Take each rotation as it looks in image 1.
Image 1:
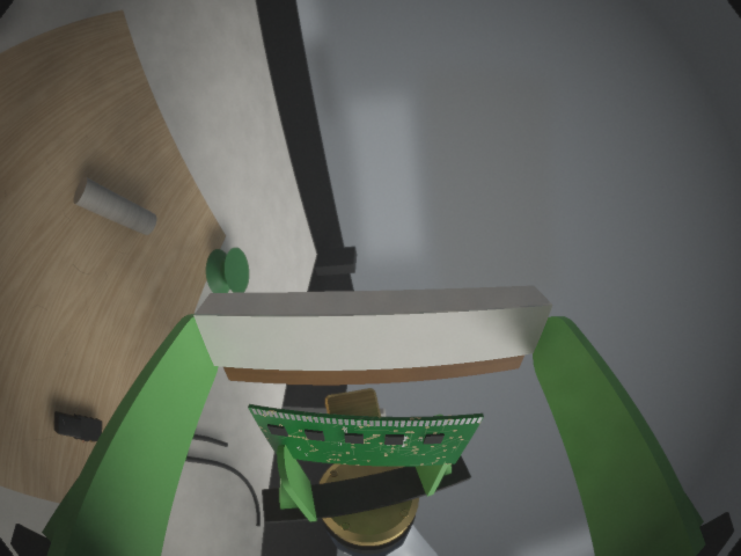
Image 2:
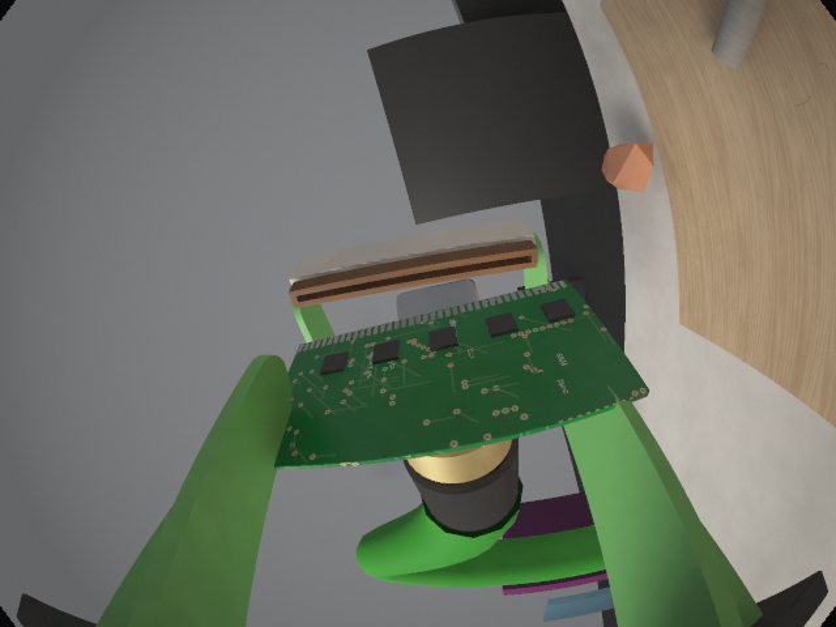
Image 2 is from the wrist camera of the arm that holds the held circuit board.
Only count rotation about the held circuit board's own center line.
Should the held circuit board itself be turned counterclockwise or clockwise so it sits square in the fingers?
counterclockwise
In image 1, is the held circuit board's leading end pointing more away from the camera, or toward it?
toward
